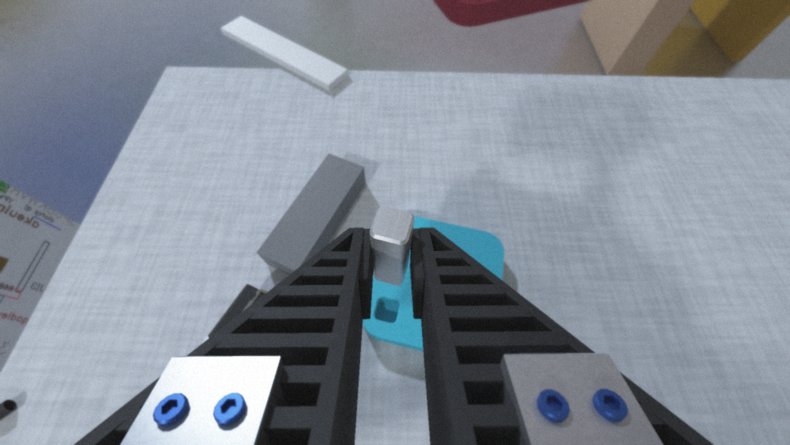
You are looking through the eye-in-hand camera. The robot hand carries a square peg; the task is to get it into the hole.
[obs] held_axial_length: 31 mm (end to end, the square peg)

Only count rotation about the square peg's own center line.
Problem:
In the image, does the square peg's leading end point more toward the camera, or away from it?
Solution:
Away
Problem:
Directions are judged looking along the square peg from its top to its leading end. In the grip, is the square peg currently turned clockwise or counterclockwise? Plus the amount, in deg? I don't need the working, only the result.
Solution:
Clockwise, 16°
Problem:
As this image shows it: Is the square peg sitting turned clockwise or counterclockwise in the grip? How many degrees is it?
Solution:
Clockwise, 16°
